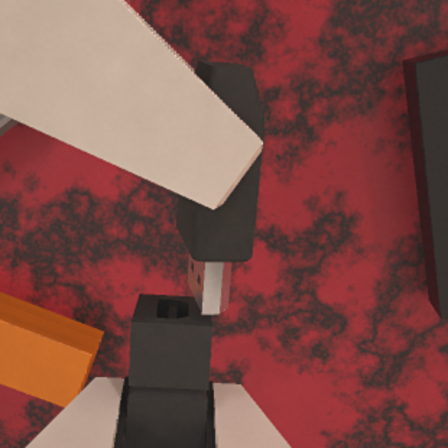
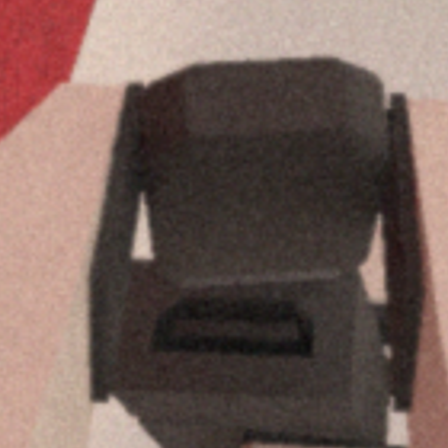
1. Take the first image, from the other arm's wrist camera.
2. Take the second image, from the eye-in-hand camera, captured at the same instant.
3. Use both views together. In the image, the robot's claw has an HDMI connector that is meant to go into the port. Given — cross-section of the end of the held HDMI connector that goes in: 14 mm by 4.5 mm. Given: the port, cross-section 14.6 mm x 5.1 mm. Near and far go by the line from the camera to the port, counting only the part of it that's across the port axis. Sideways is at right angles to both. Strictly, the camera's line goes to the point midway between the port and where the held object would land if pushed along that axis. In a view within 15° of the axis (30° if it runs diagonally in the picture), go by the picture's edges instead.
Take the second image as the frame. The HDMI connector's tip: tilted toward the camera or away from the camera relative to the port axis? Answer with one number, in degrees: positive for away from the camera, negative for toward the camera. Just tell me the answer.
+6
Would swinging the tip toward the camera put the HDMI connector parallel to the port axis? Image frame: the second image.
Yes
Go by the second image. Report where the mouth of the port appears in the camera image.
[234, 326]
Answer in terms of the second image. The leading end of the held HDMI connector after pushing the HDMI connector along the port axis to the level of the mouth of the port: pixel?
[262, 268]
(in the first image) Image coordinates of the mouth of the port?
[172, 308]
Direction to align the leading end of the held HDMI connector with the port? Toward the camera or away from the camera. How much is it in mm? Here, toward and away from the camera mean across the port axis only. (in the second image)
Toward, 3.6 mm
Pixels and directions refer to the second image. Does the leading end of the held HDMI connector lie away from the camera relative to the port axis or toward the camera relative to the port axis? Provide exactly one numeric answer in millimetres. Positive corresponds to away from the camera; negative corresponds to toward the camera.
+3.6
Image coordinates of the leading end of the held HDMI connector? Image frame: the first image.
[207, 298]
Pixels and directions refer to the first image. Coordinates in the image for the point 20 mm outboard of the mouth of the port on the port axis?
[179, 183]
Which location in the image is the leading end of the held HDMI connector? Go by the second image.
[258, 258]
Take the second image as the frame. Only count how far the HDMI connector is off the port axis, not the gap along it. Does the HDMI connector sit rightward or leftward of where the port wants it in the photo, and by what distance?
Rightward, 4.6 mm
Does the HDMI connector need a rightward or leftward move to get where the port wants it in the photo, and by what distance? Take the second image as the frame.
Leftward, 4.6 mm
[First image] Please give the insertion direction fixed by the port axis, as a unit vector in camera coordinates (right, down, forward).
[-0.07, 0.97, 0.24]
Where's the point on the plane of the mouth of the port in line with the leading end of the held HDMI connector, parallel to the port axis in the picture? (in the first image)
[206, 313]
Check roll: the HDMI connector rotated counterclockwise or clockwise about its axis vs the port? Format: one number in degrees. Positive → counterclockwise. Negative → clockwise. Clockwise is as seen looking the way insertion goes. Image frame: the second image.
+9
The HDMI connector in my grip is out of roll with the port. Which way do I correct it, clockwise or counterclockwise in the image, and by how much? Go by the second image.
Clockwise, by 9°.
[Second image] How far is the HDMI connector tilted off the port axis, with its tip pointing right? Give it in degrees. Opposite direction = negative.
-8
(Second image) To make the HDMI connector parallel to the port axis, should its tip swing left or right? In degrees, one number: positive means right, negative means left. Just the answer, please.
+8
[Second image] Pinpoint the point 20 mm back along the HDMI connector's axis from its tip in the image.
[262, 176]
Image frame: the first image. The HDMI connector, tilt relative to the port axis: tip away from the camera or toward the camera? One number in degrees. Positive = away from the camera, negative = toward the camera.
+10
